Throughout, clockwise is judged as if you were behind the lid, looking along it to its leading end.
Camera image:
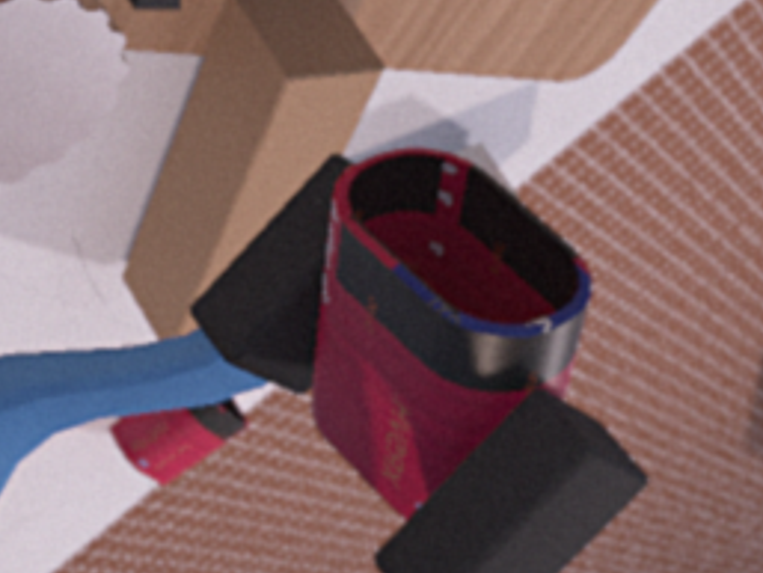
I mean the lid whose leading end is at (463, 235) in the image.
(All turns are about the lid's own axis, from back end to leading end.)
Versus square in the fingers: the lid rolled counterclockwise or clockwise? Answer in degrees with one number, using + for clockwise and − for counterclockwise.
+7.1
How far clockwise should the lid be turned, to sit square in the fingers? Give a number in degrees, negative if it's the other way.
-7.1
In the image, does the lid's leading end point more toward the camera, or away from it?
toward
